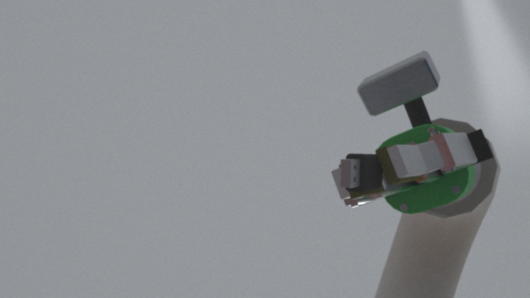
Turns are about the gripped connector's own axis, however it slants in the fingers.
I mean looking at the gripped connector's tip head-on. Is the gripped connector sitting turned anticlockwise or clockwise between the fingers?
clockwise
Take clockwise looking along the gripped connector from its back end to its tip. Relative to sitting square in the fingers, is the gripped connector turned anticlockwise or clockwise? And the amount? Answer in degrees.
anticlockwise, 23 degrees
